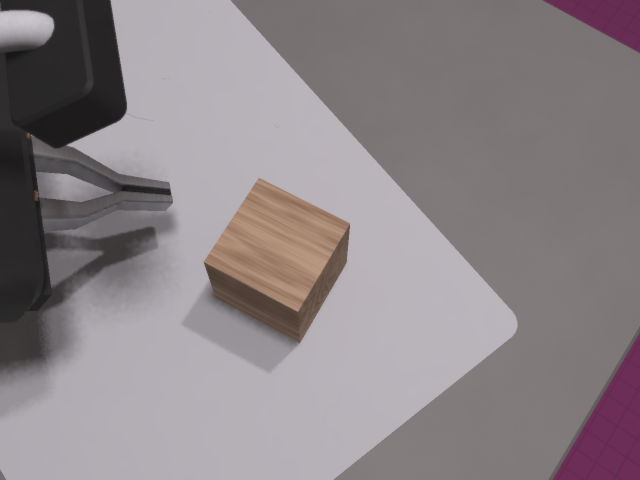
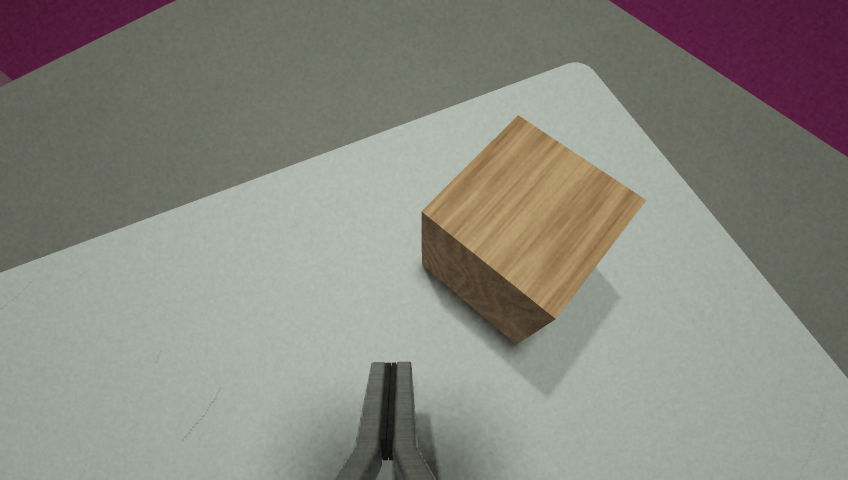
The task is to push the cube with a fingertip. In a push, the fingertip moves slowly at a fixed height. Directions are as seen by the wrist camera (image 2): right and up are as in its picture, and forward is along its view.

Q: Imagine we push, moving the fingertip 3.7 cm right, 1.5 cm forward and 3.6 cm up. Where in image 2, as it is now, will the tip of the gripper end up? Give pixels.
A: (494, 261)

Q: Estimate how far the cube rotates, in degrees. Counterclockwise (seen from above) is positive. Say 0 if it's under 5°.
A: 0
